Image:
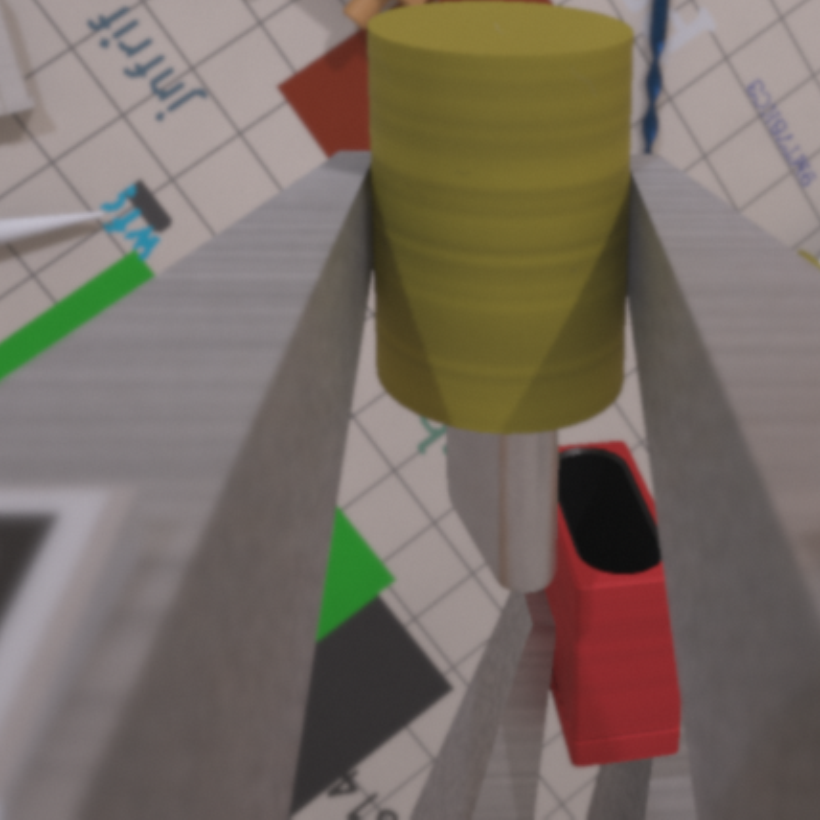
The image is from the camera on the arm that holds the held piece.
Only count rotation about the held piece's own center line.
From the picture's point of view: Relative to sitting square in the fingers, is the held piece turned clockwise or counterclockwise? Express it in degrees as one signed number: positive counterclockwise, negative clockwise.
19
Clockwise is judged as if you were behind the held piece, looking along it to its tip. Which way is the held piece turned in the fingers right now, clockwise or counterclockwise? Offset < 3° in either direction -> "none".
Counterclockwise
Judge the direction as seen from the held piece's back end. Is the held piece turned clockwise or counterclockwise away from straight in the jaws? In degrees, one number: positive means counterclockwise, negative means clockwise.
19
